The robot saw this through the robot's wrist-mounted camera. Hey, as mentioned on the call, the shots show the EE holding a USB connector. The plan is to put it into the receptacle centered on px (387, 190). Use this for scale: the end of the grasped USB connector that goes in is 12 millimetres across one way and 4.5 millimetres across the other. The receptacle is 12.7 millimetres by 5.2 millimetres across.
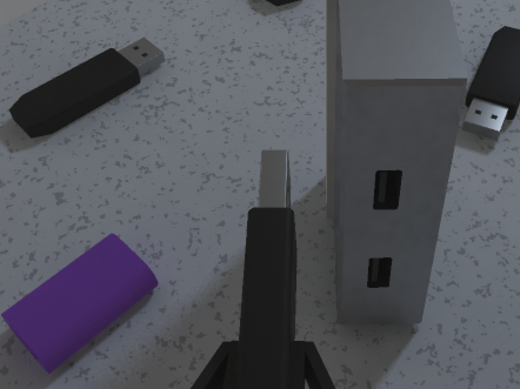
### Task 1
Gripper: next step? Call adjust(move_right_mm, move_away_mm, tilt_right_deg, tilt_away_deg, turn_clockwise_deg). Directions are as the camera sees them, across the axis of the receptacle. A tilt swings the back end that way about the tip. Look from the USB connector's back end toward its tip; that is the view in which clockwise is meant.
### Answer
adjust(20.4, 19.2, 1, -8, 0)
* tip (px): (276, 168)
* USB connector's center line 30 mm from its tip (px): (268, 340)
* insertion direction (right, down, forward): [-0.01, -0.71, 0.71]
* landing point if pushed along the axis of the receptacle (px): (278, 128)
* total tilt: 8.0 degrees
